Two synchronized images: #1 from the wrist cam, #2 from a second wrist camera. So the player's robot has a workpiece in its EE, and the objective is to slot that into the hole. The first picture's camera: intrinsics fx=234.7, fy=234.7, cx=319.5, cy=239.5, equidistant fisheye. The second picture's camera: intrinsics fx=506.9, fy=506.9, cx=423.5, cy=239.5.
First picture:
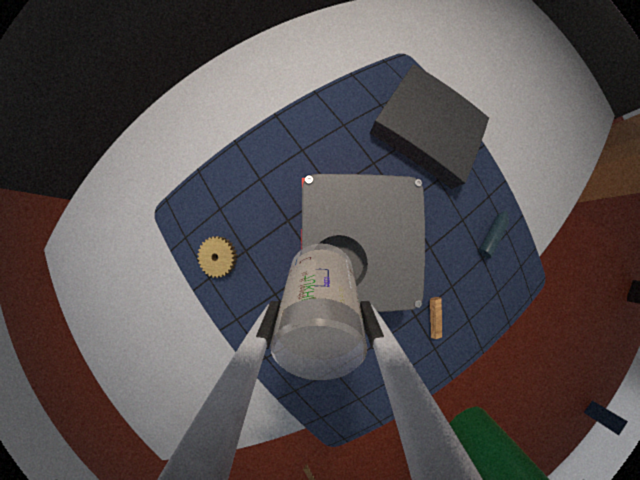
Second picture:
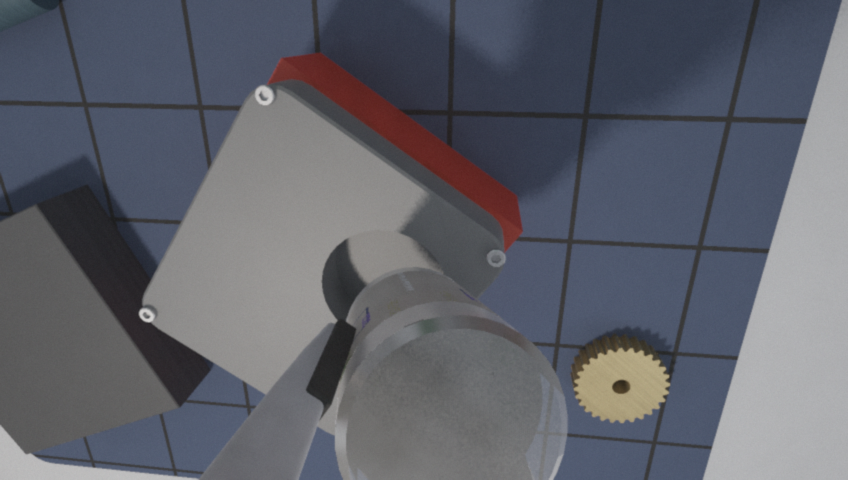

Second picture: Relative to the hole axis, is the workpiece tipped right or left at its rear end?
right

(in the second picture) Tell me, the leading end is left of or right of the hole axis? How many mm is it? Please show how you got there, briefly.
Leading end at (411, 332), hole at (383, 289)
Gap along the axis ≈ 17.7 mm
Pushed straight in, it lands at (418, 305)
Its miss has a component of 38.2 px right
Scale that way ≈ 2.79 px/mm
Offset = 38.2 / 2.79 = 13.7 mm
Final answer: right, 13.7 mm

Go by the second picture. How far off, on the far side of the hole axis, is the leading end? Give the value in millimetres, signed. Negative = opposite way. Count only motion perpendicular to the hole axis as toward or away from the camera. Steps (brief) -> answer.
Leading end at (411, 332), hole at (383, 289)
Gap along the axis ≈ 17.7 mm
Pushed straight in, it lands at (418, 305)
Its miss has a component of 3.9 px farther from the camera
Scale that way ≈ 2.42 px/mm
Offset = 3.9 / 2.42 = 1.6 mm
Final answer: 1.6

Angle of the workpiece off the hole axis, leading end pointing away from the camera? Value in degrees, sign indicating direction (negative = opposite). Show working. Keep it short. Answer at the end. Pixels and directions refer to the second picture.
Leading end at (411, 332)
50 mm back along its center line: (434, 385)
If it were straight, that would be at (382, 447)
The difference has a component of 62.4 px closer to the camera
At about 3.35 px/mm, that's 62.4 / 3.35 = 18.6 mm
Its rear end leans asin(18.6 / 50) = 22° that way, so its leading end points farther from the camera
Final answer: 22
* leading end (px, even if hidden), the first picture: (321, 270)
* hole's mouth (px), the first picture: (339, 264)
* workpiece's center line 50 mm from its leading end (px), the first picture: (319, 318)
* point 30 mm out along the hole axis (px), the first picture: (342, 268)
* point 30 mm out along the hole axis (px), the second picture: (364, 335)
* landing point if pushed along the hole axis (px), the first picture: (321, 267)
